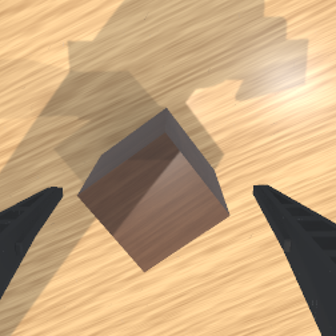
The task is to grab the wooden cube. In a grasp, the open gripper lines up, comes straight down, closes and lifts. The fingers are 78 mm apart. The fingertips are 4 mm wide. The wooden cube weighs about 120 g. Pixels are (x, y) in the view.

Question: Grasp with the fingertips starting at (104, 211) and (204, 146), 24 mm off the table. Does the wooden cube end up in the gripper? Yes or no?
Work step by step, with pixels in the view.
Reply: Way in: clear.
The fingers overlap it by 34 mm from their tips.
Width at the pads: 57 mm
Once gripped, the pads press on it head-on.
Weight: about 120 g
Center of mass: (156, 181), 2 mm horizontally from the middle of where it's gripped
The pads can hold that.
Answer: Yes
